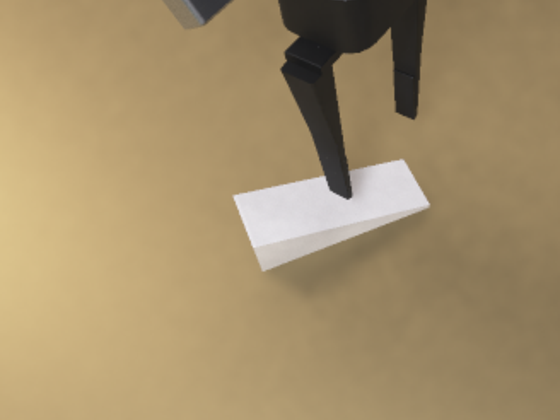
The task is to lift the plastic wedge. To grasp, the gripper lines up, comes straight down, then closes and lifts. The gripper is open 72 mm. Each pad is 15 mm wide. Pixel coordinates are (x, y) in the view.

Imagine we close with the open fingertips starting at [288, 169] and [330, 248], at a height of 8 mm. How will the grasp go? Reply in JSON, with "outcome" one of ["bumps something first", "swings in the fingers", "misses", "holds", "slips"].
{"outcome": "holds"}
